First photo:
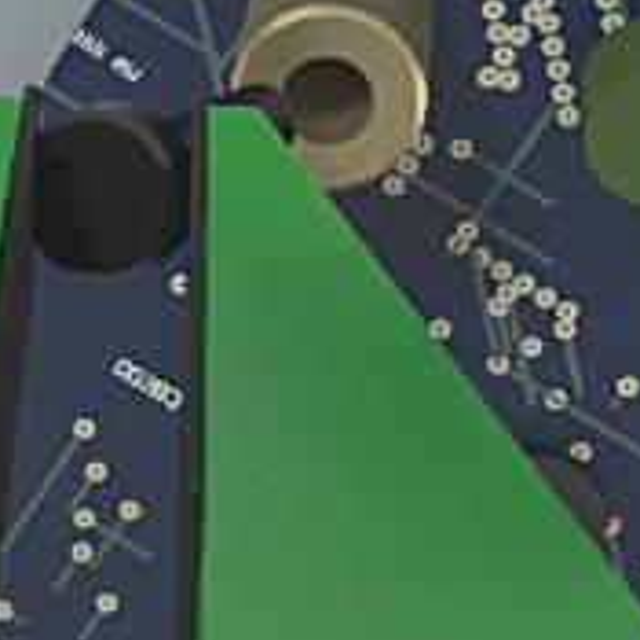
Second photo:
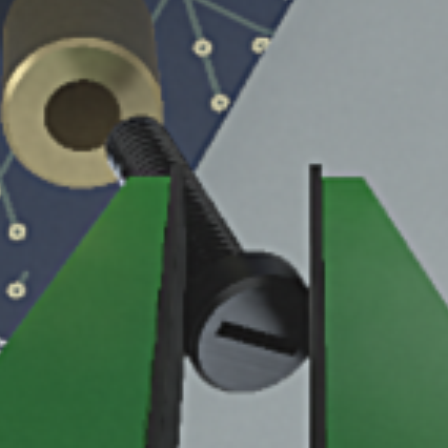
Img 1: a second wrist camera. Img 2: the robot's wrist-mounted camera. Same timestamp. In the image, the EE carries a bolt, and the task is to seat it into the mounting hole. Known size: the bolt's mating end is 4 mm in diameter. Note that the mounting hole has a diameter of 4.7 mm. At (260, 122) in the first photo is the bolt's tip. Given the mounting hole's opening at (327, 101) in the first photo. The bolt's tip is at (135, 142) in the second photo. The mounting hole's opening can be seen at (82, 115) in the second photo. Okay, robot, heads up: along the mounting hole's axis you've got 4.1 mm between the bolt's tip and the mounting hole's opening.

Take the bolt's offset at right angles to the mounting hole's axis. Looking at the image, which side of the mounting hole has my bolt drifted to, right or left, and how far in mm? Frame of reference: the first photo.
Left, 3 mm
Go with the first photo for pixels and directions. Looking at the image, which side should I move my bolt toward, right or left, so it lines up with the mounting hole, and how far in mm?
Right, 3 mm
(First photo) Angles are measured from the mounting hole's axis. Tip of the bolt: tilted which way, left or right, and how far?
17° to the right
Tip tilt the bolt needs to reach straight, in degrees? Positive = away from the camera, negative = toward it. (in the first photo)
-8°
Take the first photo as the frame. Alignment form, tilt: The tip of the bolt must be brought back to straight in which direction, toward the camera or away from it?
The tip must be brought back 8° toward the camera.
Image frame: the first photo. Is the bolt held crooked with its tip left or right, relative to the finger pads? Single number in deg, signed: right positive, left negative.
+21
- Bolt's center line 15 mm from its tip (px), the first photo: (148, 173)
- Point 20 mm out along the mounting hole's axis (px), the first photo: (303, 256)
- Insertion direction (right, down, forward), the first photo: [0.09, -0.31, 0.95]
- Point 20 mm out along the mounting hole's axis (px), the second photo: (88, 246)
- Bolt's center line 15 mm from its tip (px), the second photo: (219, 276)
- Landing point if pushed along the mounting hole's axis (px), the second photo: (133, 117)
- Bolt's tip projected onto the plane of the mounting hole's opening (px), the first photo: (266, 92)
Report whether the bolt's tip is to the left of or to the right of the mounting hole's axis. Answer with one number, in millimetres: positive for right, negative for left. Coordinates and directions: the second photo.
+3
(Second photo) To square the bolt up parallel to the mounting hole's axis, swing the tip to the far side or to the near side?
Far side
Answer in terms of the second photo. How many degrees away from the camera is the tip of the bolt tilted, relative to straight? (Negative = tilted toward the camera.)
-11°
